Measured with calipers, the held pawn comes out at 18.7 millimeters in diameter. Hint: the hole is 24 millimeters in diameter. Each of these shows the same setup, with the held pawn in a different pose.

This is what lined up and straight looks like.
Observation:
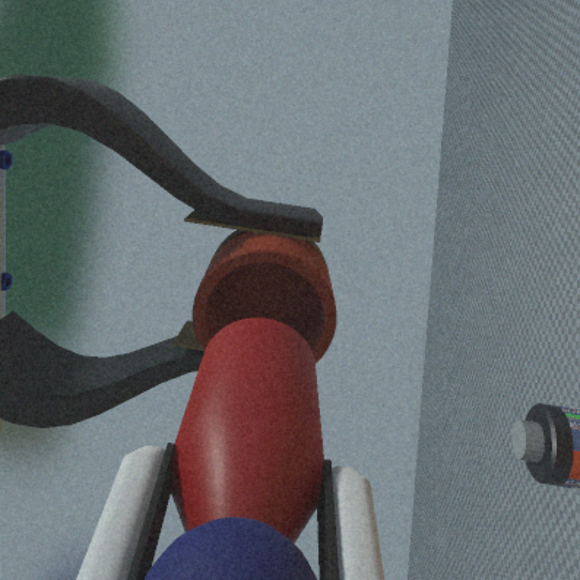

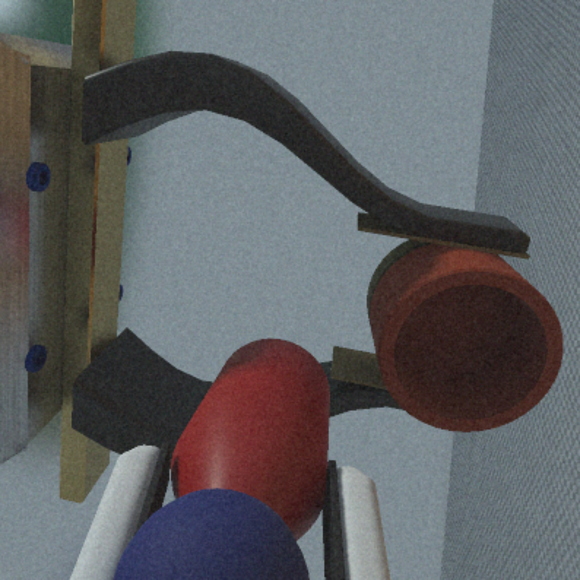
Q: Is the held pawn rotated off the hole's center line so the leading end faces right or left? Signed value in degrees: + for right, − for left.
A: 0
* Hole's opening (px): x=469, y=354

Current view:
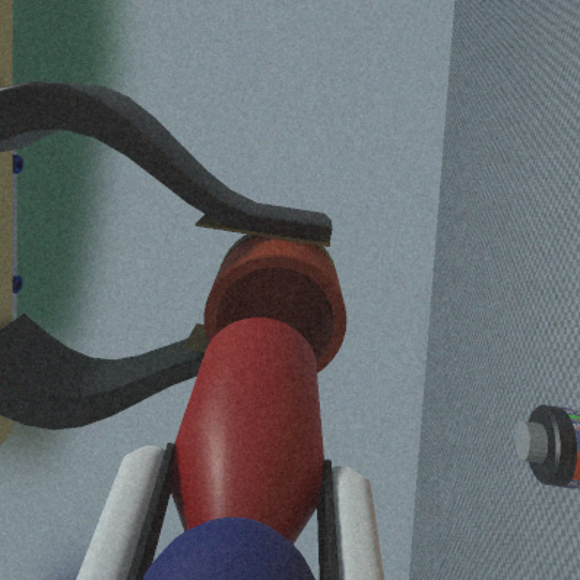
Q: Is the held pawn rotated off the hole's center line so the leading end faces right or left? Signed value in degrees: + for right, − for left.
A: 0
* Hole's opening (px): x=275, y=323

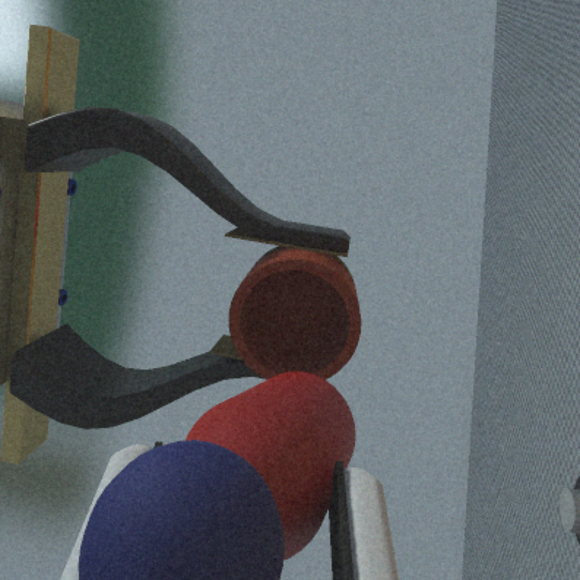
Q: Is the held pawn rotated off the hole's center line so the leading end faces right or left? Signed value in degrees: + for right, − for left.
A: +12
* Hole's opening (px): x=293, y=323

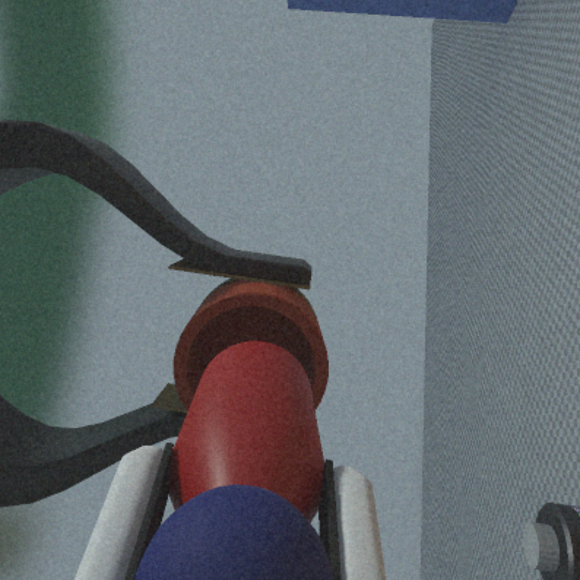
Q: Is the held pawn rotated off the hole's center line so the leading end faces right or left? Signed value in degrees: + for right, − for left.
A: 0
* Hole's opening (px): x=250, y=369

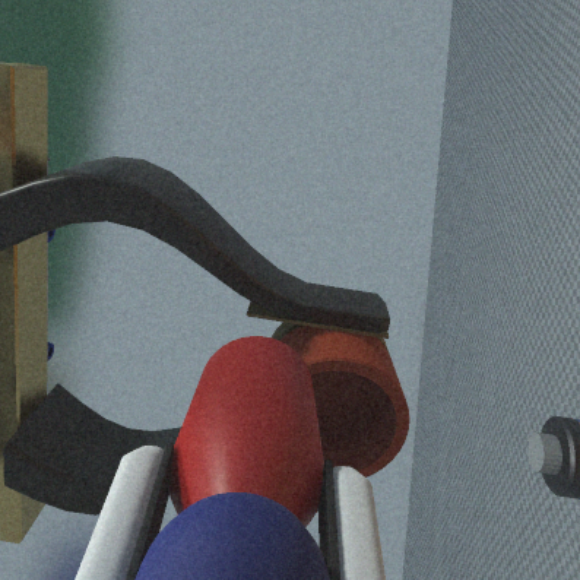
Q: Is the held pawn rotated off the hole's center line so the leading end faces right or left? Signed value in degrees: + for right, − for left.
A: -1
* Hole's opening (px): x=334, y=424

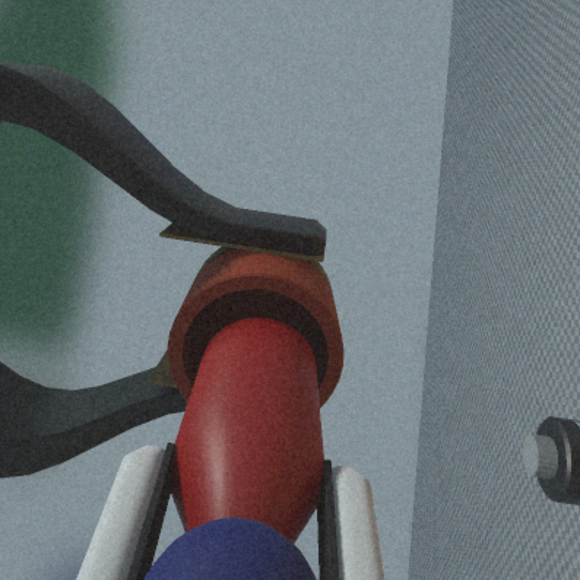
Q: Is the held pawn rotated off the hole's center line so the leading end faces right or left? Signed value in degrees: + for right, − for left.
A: 0
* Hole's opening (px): x=255, y=357

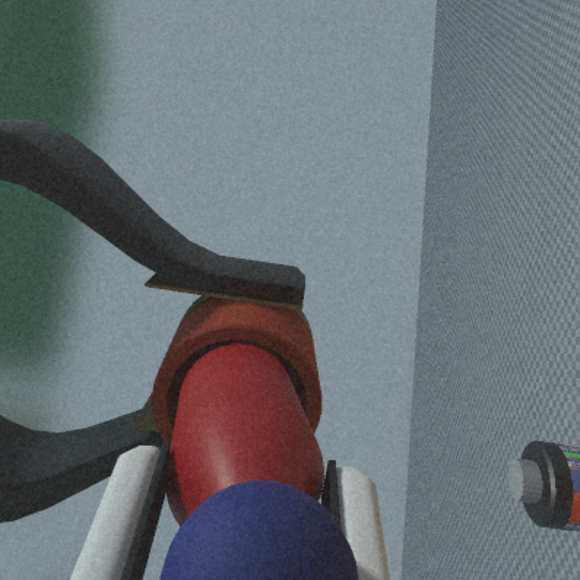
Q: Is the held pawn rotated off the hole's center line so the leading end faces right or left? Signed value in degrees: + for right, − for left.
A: -5
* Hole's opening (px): x=237, y=405
